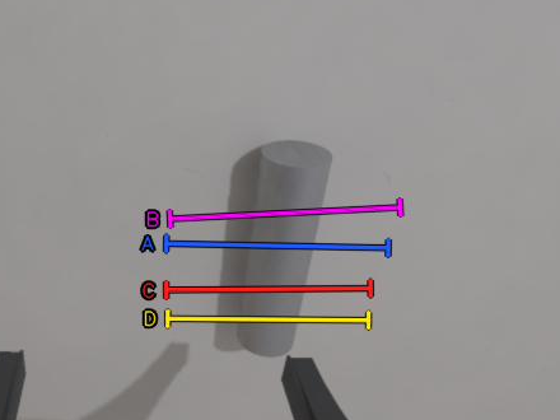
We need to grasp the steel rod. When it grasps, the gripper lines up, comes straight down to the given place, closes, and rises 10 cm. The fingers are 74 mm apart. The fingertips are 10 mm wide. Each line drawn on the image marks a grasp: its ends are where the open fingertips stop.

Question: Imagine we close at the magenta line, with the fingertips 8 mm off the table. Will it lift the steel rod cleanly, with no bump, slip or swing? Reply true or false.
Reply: true
